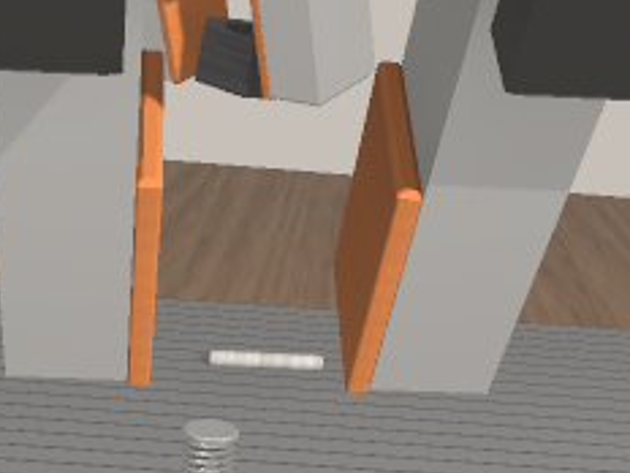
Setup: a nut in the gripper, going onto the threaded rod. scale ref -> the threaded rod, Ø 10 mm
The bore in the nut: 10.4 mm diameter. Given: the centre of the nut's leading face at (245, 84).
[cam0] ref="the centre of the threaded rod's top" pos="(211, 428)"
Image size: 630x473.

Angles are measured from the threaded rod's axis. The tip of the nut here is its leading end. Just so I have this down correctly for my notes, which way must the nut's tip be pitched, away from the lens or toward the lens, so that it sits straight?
Toward
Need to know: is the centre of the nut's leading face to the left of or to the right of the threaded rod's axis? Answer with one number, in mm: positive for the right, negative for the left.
1.6
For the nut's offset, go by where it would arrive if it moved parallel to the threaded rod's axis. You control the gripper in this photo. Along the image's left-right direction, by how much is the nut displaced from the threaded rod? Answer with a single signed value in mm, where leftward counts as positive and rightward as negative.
-1.6 mm
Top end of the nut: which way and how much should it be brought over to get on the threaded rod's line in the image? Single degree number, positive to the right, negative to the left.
-7°
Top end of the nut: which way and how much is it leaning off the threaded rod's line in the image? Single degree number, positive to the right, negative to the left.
7°
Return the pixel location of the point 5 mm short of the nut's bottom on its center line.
(251, 53)
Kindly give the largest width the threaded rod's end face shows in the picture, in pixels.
55
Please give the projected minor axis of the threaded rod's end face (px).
20
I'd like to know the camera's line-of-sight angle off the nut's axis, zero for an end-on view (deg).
78
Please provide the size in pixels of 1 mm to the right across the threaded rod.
5.8
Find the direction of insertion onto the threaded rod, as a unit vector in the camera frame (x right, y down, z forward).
[-0.06, 0.94, 0.34]
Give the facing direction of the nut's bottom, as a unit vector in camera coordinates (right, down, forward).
[-0.17, 0.88, 0.43]
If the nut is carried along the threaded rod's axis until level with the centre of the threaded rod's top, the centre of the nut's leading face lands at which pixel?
(220, 425)
